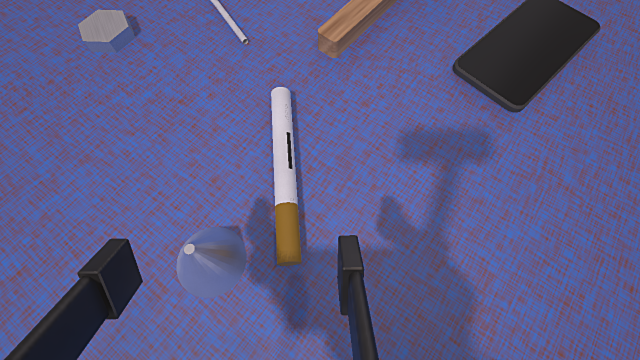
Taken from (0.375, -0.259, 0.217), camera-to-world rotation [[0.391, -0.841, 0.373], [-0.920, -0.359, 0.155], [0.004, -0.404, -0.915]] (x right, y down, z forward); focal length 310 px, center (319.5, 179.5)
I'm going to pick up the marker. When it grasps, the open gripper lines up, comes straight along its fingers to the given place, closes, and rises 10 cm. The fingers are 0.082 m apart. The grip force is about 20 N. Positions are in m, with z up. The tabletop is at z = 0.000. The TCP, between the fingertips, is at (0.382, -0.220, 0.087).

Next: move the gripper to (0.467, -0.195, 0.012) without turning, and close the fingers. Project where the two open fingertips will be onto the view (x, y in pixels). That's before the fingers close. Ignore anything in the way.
(233, 157) and (343, 155)

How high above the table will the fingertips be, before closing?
0.012 m

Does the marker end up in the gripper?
Yes

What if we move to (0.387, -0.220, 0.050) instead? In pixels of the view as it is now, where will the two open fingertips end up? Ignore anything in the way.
(180, 263) and (336, 260)

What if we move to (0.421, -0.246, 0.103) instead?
(230, 189) and (436, 186)

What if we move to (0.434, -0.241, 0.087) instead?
(242, 173) and (419, 170)

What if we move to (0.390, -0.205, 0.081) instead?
(126, 231) and (311, 228)

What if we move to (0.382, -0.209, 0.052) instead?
(155, 263) and (314, 261)
